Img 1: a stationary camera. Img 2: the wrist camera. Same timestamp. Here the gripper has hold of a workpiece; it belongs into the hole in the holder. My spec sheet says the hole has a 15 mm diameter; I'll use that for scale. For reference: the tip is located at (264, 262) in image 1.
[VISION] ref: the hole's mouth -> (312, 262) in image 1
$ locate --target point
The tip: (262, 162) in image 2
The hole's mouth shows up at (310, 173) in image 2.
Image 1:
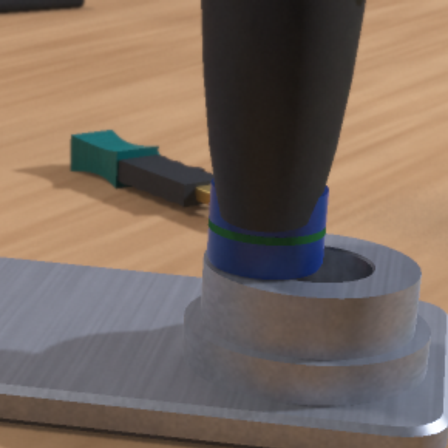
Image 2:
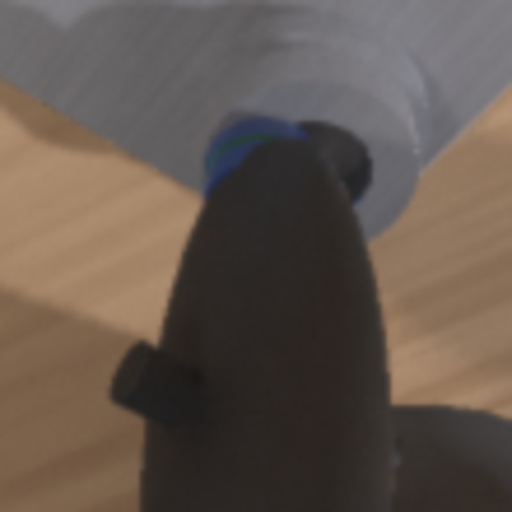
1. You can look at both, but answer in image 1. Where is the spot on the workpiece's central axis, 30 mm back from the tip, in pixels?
(282, 12)
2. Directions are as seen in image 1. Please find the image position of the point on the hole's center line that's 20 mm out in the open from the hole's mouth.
(326, 101)
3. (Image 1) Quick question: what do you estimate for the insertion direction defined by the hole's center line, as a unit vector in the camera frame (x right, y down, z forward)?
[-0.07, 0.91, 0.41]
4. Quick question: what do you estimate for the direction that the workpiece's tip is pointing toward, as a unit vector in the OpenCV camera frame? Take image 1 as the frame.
[-0.07, 0.91, 0.41]
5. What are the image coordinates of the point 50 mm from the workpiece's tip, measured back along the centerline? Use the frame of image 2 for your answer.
(261, 468)
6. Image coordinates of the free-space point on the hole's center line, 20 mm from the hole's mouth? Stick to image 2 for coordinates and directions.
(314, 277)
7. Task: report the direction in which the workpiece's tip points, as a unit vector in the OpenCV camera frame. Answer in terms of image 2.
[0.00, -0.66, 0.75]
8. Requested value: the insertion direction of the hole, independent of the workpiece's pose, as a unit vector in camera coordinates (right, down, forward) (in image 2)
[0.00, -0.66, 0.75]
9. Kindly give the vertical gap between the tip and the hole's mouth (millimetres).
0.1 mm
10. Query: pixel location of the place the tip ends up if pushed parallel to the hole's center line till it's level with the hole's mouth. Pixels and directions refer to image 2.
(262, 162)
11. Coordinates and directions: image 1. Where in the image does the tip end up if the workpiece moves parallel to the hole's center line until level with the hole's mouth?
(264, 263)
